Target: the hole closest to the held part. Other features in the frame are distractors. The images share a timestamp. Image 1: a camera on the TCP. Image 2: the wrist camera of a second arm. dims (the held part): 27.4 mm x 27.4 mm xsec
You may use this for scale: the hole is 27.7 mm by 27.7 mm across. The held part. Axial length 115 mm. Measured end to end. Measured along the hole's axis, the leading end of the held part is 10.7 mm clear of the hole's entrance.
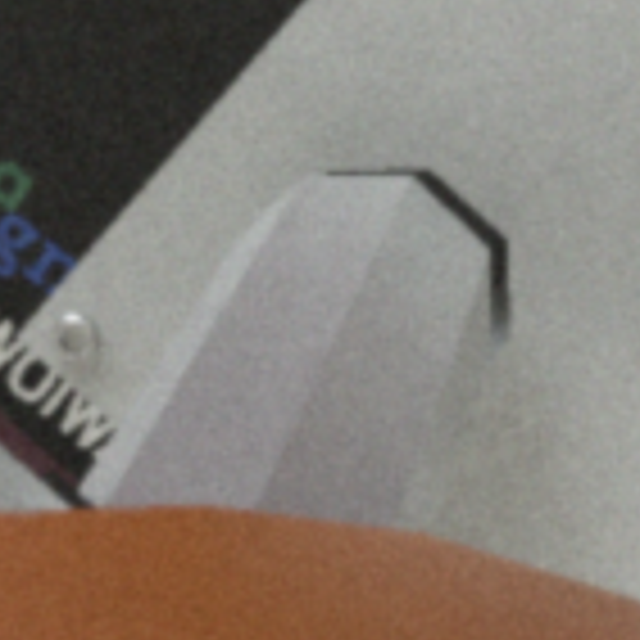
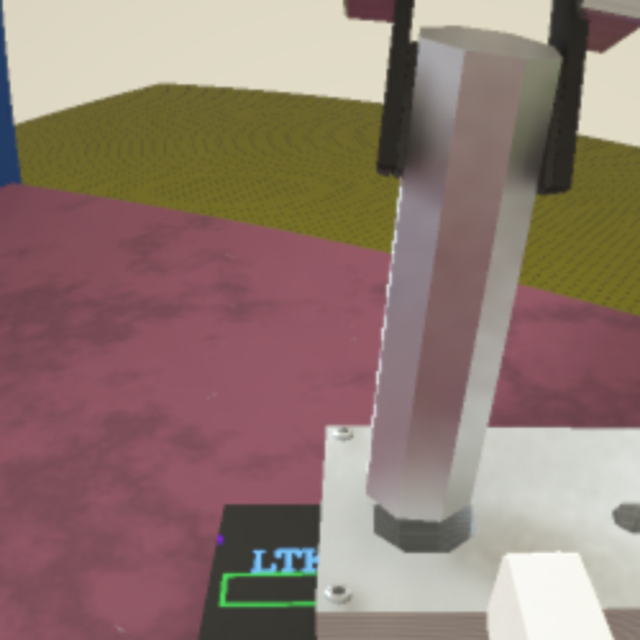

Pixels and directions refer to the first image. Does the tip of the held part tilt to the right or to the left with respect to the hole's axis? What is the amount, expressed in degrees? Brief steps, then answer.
Tip at (361, 296)
30 mm back along its center line: (306, 416)
If it were straight, that would be at (303, 385)
The difference has a component of 3.3 px to the right
At about 10.4 px/mm, that's 3.3 / 10.4 = 0.3 mm
Its rear end leans asin(0.3 / 30) = 1° that way, so its tip points to the left
Final answer: 1° left
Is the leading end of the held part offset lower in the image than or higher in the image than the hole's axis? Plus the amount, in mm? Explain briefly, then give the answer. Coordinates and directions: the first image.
Tip at (361, 296), hole at (385, 290)
Gap along the axis ≈ 10.7 mm
Pushed straight in, it lands at (379, 269)
Its miss has a component of 20.7 px toward the top of the picture
Scale that way ≈ 8.54 px/mm
Offset = 20.7 / 8.54 = 2.4 mm
Final answer: 2.4 mm higher
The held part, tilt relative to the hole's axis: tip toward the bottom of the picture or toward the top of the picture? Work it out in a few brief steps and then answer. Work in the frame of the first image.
Tip at (361, 296)
30 mm back along its center line: (306, 416)
If it were straight, that would be at (303, 385)
The difference has a component of 31.8 px toward the bottom of the picture
At about 9.87 px/mm, that's 31.8 / 9.87 = 3.2 mm
Its rear end leans asin(3.2 / 30) = 6° that way, so its tip points toward the top of the picture
Final answer: Up
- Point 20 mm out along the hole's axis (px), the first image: (351, 344)
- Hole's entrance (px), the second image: (424, 519)
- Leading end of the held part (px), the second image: (418, 484)
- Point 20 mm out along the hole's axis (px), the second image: (428, 458)
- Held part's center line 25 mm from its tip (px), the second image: (430, 407)
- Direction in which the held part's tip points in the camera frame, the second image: [-0.11, 0.77, 0.63]
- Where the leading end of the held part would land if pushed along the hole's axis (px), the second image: (416, 516)
